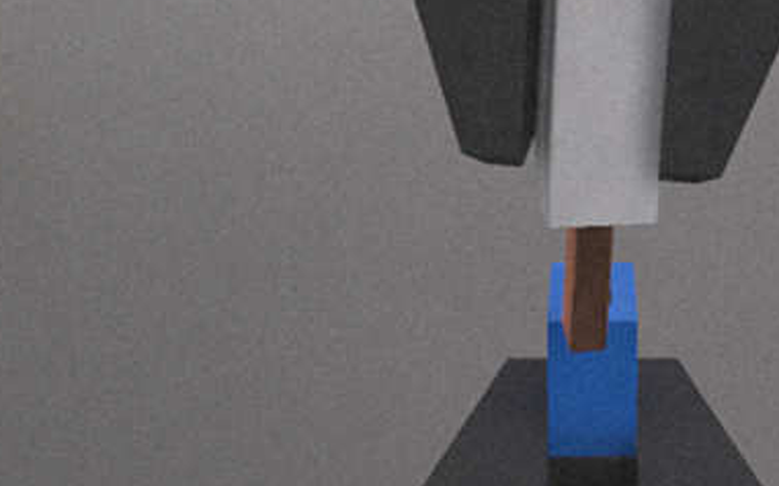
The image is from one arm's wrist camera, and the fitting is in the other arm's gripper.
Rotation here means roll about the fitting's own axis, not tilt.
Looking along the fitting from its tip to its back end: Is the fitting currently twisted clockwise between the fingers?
Yes

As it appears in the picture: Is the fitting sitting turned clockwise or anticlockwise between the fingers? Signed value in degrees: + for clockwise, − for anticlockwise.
-16
